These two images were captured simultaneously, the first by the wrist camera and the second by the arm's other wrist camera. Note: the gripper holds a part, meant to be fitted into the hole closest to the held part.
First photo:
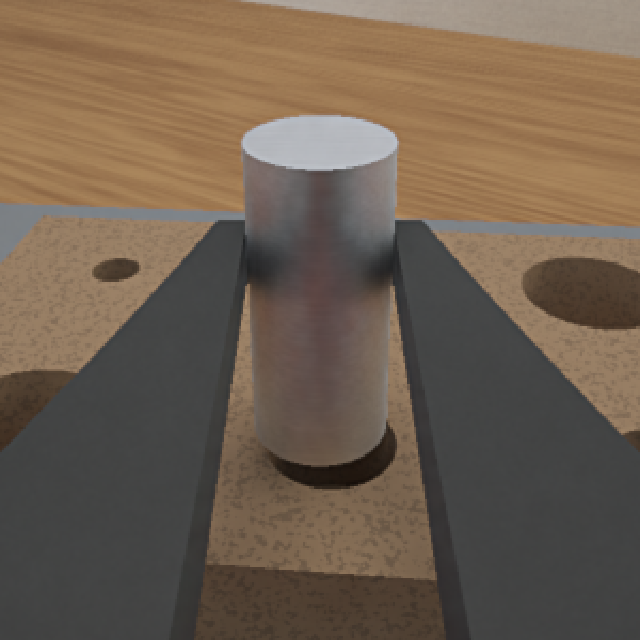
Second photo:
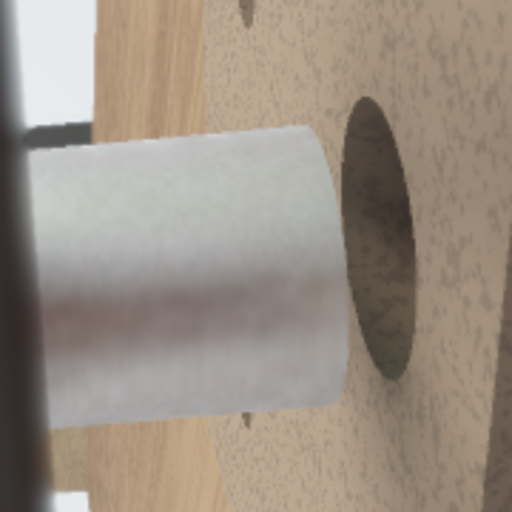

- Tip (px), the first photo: (320, 420)
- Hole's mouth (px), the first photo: (331, 441)
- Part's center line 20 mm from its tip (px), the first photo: (320, 317)
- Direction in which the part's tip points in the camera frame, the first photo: [0.00, 0.91, 0.42]
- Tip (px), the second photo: (315, 265)
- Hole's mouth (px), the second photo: (375, 238)
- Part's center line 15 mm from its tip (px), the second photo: (124, 281)
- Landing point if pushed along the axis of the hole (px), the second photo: (375, 259)
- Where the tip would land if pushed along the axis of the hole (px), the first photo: (320, 441)

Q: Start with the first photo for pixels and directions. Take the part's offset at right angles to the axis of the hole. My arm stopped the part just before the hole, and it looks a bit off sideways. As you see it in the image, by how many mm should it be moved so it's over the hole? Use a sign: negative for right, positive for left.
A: -1.8 mm

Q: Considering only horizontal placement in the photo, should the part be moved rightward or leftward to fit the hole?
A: It should be moved rightward.

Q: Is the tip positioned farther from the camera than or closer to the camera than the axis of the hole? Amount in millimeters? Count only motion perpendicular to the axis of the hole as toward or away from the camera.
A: 0.1 mm closer

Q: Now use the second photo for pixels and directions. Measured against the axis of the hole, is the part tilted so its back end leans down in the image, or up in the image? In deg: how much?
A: 0°

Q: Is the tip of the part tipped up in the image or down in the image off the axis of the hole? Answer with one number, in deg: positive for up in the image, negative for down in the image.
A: 0

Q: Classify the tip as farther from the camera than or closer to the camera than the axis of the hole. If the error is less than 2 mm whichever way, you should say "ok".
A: ok

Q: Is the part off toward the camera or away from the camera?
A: away from the camera
